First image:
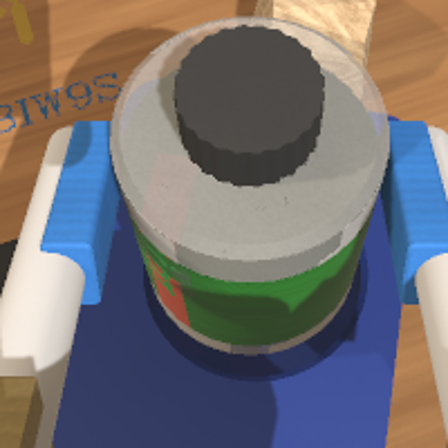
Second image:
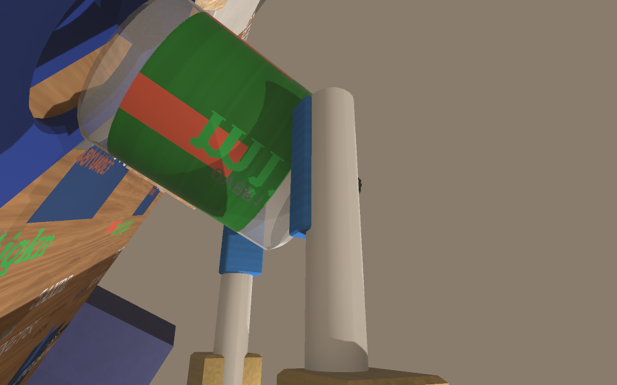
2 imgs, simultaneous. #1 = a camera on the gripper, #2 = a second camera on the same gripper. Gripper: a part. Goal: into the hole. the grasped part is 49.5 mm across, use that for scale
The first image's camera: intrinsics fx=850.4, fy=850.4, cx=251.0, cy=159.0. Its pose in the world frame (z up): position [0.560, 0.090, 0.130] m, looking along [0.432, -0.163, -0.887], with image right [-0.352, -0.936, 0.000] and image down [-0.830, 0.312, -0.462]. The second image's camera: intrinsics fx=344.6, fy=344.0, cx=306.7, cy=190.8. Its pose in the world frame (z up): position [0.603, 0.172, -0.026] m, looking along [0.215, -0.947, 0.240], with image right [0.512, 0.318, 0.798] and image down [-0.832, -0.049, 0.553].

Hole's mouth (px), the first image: (255, 268)
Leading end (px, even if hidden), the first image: (251, 255)
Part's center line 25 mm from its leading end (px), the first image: (251, 213)
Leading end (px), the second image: (134, 66)
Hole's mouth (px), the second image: (108, 54)
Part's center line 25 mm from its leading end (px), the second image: (209, 118)
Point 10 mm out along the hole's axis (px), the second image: (140, 76)
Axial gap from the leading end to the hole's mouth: 7.3 mm
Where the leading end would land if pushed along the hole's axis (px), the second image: (110, 50)
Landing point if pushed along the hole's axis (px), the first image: (251, 265)
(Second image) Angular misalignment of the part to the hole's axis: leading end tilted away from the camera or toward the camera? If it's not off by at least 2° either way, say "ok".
ok
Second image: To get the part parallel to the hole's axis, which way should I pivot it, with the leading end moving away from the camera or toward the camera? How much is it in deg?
0°
